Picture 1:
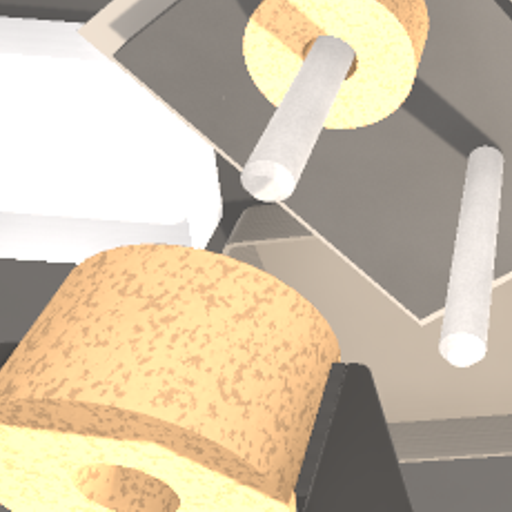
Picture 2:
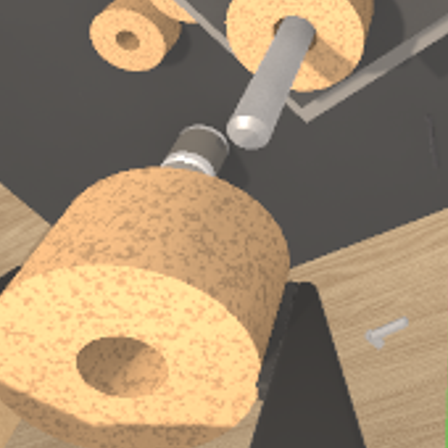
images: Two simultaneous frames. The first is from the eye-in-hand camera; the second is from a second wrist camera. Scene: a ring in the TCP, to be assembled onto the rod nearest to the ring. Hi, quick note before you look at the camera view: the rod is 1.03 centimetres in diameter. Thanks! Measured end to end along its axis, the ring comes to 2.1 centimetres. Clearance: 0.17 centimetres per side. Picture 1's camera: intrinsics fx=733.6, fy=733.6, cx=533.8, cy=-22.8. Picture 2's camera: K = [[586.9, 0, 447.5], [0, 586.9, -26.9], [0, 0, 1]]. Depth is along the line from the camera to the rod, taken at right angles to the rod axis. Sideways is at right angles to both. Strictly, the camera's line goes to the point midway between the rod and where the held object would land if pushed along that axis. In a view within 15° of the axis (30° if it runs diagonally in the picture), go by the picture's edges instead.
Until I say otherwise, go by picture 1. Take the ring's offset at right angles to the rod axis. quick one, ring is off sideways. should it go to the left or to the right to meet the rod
to the left
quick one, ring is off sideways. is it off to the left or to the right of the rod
to the right
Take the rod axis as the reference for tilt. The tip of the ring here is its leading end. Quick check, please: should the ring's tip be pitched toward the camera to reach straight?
No
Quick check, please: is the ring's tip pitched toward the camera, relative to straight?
Yes
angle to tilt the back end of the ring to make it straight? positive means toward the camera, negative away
+6°
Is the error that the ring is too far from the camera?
No
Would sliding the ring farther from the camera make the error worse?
No
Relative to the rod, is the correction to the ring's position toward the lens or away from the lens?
Away from the lens
